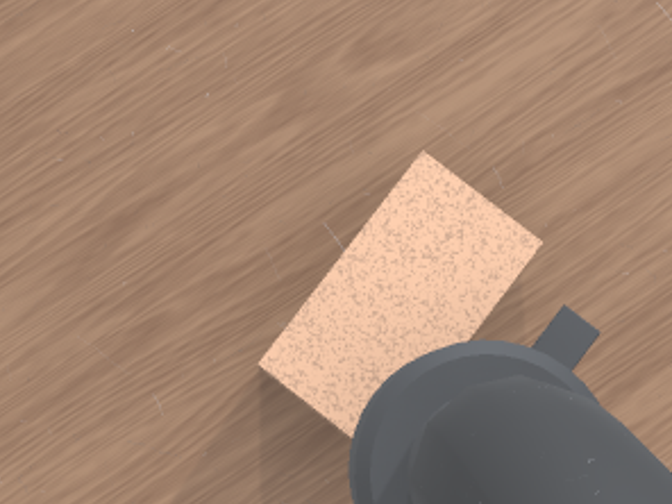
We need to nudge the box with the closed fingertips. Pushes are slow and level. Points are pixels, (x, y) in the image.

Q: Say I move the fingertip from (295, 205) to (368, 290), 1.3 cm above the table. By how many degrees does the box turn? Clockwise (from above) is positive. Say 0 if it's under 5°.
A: 0
